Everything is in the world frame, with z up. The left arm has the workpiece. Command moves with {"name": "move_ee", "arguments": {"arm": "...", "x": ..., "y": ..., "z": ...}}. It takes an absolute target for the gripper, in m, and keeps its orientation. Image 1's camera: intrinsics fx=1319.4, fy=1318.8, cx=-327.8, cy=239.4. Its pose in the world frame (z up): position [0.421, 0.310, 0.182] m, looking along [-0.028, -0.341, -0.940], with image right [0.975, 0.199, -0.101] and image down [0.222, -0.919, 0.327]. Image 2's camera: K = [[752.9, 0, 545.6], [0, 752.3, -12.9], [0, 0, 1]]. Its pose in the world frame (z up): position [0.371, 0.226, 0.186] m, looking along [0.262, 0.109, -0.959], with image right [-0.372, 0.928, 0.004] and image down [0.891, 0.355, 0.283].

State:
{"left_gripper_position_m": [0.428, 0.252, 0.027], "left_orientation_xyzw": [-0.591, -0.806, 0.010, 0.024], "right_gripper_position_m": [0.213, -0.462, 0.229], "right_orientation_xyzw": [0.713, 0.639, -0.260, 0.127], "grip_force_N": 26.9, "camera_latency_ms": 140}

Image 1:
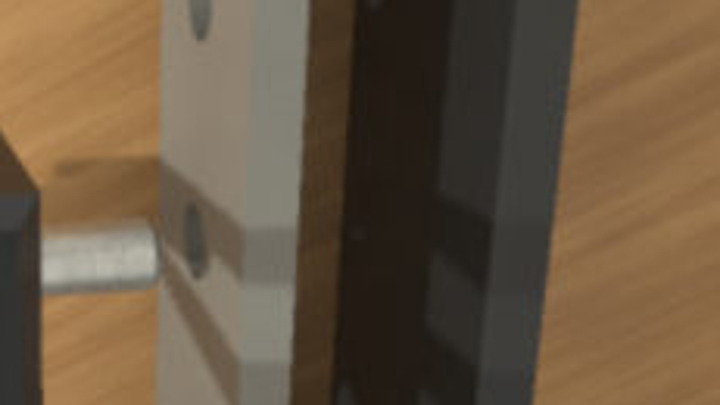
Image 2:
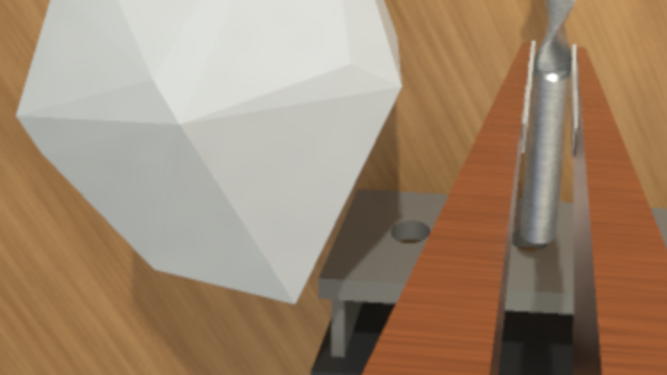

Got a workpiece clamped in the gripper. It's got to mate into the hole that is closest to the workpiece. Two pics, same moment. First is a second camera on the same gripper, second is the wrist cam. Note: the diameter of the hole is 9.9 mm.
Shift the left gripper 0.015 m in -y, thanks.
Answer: {"name": "move_ee", "arguments": {"arm": "left", "x": 0.428, "y": 0.237, "z": 0.027}}
